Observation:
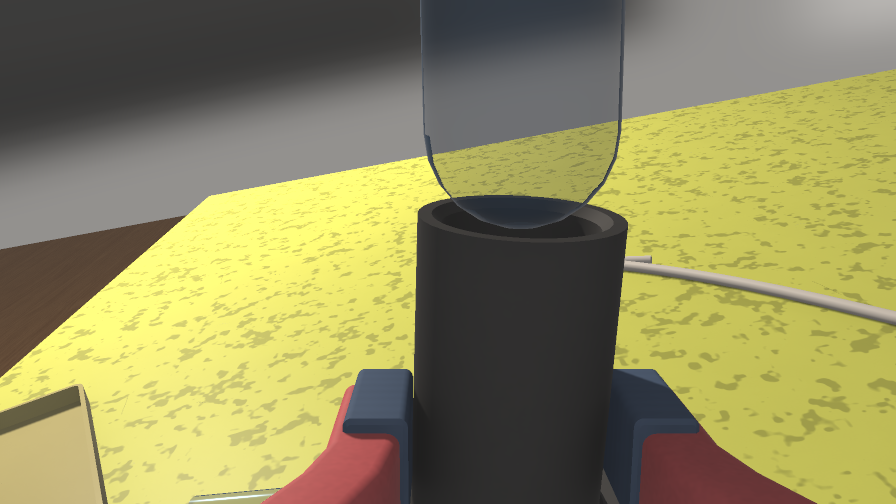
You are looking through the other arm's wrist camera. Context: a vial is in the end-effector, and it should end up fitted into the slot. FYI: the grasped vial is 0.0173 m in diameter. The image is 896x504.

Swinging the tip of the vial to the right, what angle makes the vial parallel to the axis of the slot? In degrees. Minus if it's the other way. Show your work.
Tip at [521, 225]
10 mm back along its center line: [521, 113]
If it were straight, that would be at [527, 114]
The difference has a component of 6.8 px to the left
At about 11.46 px/mm, that's 6.8 / 11.46 = 0.6 mm
Its tail end leans asin(0.6 / 10) = 3° that way, so its tip points to the right
So: -3
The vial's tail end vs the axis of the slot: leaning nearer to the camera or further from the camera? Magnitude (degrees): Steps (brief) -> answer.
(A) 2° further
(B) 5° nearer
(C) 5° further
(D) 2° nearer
If it were straight, the vial would be seen about 77° from end-on
It's seen about 79° from end-on
Its tail end leans 79 - 77 = 2° further from the camera, so its tip points nearer to the camera
So: A
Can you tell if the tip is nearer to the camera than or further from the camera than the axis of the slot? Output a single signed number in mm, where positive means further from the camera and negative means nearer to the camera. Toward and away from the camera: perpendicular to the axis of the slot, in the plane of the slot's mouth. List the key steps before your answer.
Tip at [521, 225], slot at [521, 215]
Gap along the axis ≈ 3.0 mm
Pushed straight in, it lands at [519, 256]
Its miss has a component of 40.9 px nearer to the camera
Scale that way ≈ 2.34 px/mm
Offset = 40.9 / 2.34 = 17.5 mm
So: -17.5
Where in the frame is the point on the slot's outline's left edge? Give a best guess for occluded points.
[442, 211]
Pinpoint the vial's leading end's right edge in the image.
[539, 225]
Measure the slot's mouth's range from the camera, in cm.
8.6 cm
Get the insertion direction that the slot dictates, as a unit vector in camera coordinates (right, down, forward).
[-0.03, 0.96, 0.28]
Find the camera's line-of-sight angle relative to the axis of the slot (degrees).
77°
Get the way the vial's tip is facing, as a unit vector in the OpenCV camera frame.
[0.02, 0.97, 0.23]
